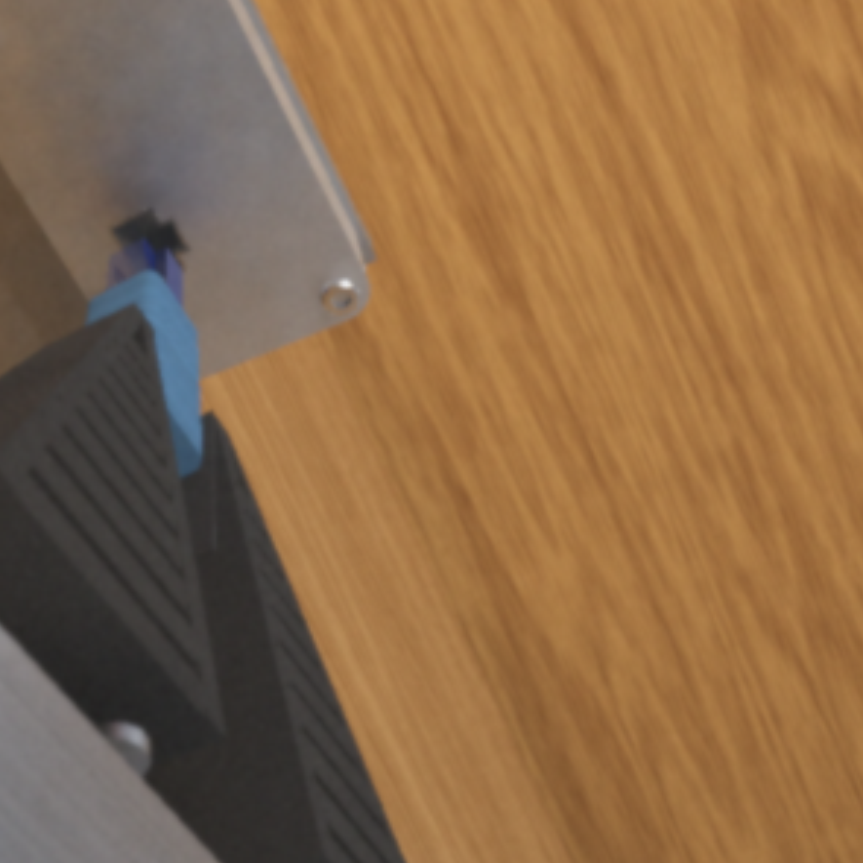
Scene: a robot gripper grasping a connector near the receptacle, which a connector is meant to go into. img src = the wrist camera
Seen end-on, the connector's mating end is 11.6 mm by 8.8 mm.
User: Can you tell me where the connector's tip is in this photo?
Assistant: (145, 273)

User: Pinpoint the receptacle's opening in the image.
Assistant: (147, 249)

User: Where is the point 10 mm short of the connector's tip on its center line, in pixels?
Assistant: (143, 303)

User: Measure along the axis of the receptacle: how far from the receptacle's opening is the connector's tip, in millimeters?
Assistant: 7.8 mm

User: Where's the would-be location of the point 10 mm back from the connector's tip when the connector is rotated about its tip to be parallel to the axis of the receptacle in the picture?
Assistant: (142, 305)

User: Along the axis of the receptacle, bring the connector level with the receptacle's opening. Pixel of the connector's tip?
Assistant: (147, 250)

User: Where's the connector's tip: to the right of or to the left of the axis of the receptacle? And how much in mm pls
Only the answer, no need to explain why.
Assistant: 0.1 mm left
